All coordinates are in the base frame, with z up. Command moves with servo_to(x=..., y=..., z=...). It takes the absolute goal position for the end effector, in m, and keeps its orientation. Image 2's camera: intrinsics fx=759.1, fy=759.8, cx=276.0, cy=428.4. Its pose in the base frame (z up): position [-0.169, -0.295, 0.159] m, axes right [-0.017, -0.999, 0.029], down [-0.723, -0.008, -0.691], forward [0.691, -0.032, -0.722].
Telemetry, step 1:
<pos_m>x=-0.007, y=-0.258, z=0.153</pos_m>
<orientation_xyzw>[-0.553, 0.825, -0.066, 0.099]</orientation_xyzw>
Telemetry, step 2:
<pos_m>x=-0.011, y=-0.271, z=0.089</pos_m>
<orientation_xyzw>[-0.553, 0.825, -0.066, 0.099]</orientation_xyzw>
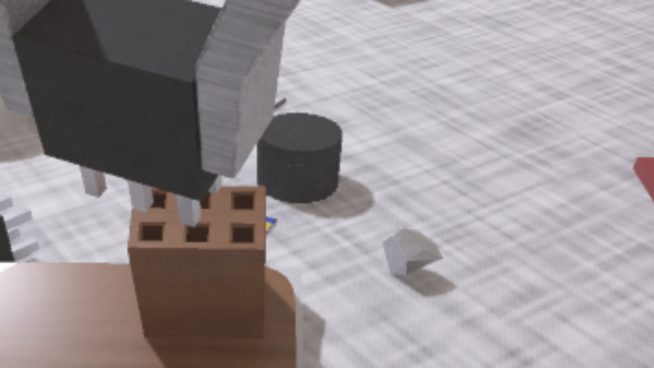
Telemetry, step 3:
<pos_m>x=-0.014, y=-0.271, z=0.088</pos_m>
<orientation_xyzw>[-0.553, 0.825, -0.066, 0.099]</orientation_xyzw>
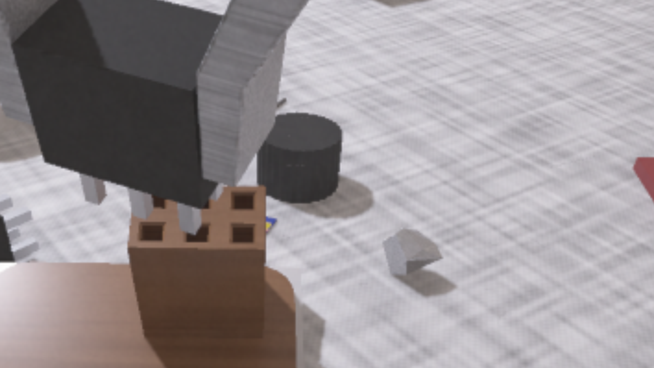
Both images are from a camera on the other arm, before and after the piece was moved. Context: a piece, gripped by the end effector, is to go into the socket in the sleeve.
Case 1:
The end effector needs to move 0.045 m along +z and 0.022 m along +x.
servo_to(x=0.008, y=-0.271, z=0.133)
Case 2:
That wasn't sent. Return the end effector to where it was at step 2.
servo_to(x=-0.011, y=-0.271, z=0.089)
